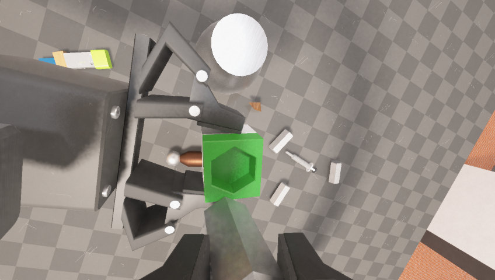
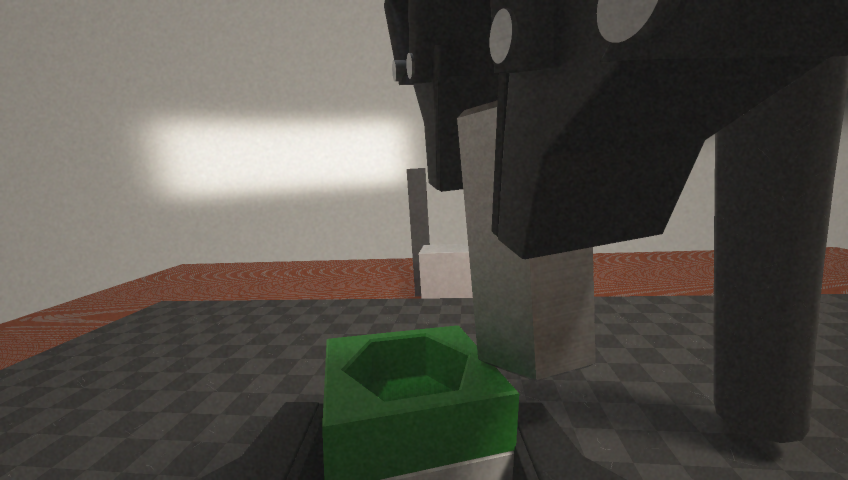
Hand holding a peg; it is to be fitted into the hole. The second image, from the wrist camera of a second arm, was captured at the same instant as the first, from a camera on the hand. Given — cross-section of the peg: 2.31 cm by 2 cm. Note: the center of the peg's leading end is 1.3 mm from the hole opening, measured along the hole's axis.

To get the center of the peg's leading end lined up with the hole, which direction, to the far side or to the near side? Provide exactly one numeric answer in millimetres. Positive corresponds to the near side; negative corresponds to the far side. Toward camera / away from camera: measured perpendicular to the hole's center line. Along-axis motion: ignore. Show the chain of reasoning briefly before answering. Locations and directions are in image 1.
Image 1: tip at (225, 217), hole at (234, 171)
Image 2: tip at (532, 351), hole at (409, 360)
Let g be the gap along the axis, d the offset away from image 1's camera, and s the offset to the right in image 1
s ≈ -10.3 mm
In image 1 it looks 18.5 mm out along the axis: 0.48 g + 0.87 d + 0.1 s = 18.5
In image 2 it looks 1.5 mm out along the axis: 0.87 g + 0.22 d + 0.43 s = 1.5
Solving: g = 1.3 mm, d = 21.7 mm
So: +21.7
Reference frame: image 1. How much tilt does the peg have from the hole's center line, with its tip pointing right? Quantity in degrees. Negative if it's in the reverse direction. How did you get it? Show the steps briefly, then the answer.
Tip at (225, 217)
30 mm back along its center line: (240, 265)
If it were straight, that would be at (237, 274)
The difference has a component of 4.9 px right
At about 2.97 px/mm, that's 4.9 / 2.97 = 1.6 mm
Its tail end leans asin(1.6 / 30) = 3° that way, so its tip points left
So: -3
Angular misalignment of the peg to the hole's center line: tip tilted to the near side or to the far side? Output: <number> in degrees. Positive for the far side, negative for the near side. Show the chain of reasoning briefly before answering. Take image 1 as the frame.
If it were straight, the peg would be seen about 40° from end-on
It's seen about 34° from end-on
Its tail end leans 40 - 34 = 6° to the near side, so its tip points to the far side
So: +6
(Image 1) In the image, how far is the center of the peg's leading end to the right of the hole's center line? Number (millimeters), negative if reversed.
-10.3
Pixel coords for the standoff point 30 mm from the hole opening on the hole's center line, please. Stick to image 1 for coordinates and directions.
(251, 213)
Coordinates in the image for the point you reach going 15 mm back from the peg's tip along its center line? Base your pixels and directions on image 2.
(528, 277)
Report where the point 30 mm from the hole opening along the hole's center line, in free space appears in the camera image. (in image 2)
(410, 202)
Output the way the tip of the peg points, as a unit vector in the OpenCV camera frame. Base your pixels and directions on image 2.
[0.11, 0.98, 0.16]
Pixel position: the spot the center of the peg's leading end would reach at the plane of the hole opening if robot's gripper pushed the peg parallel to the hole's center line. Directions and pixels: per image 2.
(532, 357)
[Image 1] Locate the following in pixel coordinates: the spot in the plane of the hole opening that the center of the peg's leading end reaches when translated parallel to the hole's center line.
(224, 215)
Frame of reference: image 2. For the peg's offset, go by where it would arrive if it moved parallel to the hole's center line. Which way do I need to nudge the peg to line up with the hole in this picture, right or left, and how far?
Left, 23.5 mm
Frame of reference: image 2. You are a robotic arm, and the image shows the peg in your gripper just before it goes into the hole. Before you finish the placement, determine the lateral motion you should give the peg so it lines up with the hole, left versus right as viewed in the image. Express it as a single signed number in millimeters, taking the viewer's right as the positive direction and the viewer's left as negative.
-23.5 mm
